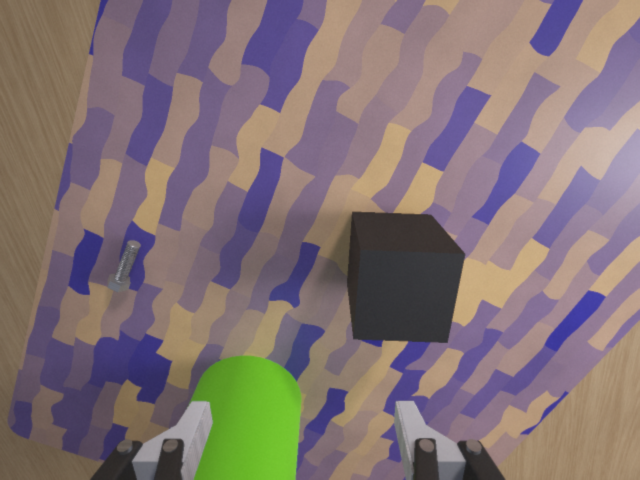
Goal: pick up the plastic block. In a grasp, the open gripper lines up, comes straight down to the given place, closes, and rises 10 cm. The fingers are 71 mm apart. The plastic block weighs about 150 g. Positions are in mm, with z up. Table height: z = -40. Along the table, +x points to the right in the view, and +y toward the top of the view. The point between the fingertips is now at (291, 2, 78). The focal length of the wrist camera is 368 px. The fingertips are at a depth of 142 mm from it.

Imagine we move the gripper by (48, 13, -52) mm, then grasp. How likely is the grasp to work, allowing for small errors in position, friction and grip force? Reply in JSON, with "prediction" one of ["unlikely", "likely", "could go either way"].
{"prediction": "unlikely"}

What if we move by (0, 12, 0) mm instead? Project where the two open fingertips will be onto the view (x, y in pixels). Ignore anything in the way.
(207, 388) and (397, 387)
